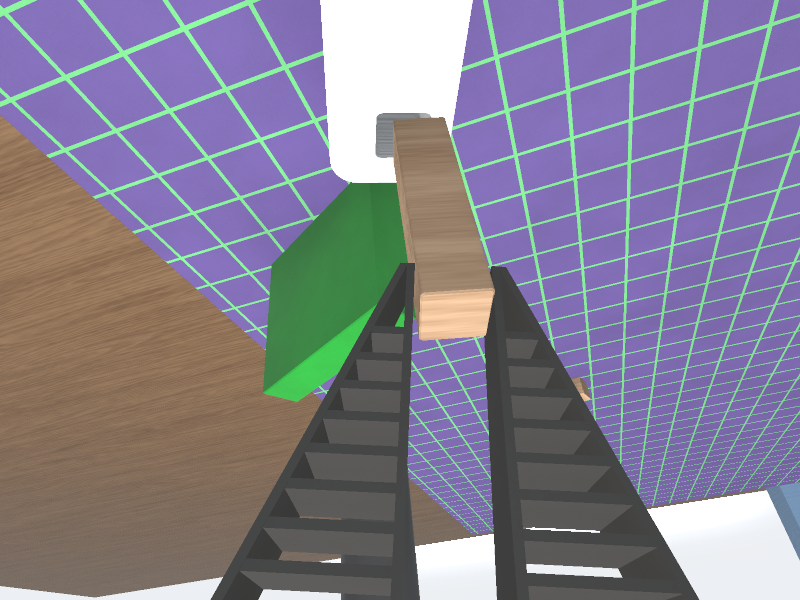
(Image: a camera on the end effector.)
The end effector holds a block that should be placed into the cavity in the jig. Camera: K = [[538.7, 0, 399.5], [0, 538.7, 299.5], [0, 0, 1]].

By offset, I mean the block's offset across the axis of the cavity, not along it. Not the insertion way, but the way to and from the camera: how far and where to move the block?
7.0 mm farther from the camera
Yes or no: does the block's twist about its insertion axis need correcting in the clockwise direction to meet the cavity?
Yes
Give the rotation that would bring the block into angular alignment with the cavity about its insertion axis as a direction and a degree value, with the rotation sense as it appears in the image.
clockwise 3 deg
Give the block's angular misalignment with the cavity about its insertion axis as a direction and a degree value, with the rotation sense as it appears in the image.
anticlockwise 3 deg
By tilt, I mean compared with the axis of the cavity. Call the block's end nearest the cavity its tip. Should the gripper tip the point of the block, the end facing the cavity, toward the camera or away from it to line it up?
Toward the camera
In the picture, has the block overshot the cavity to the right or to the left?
It has overshot to the right.
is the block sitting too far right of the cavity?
yes
